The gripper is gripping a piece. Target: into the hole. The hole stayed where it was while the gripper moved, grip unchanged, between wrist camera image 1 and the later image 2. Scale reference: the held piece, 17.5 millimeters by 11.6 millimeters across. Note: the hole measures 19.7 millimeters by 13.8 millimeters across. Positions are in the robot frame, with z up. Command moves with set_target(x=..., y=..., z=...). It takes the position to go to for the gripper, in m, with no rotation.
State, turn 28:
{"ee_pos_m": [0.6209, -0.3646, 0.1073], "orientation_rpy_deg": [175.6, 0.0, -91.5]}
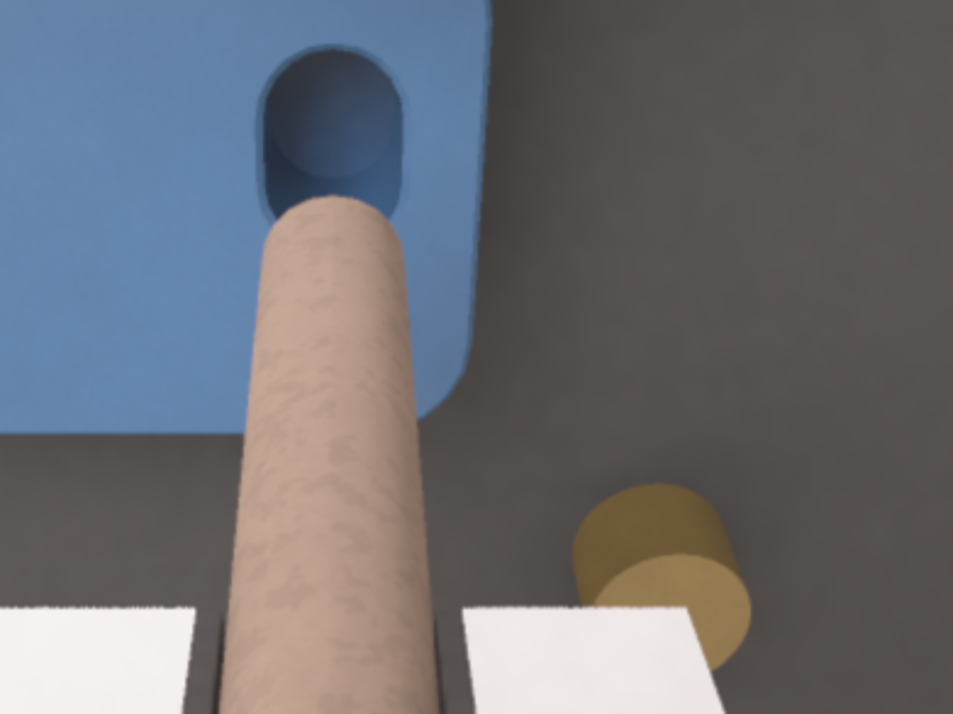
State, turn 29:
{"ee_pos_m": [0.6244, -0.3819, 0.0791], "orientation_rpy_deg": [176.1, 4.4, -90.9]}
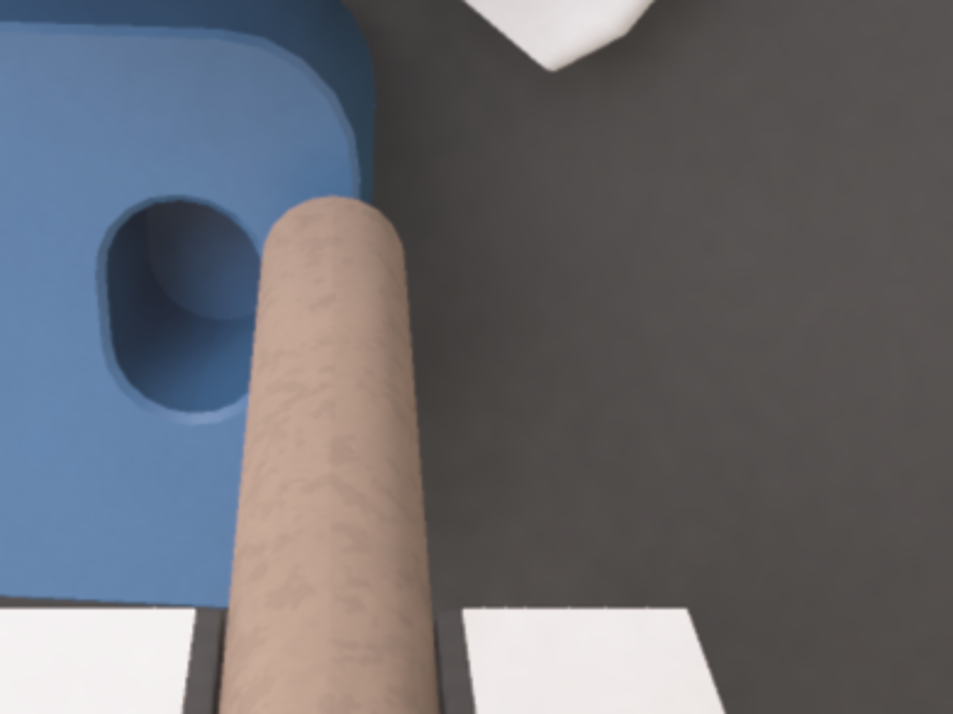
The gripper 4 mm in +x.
set_target(x=0.6284, y=-0.3819, z=0.0791)
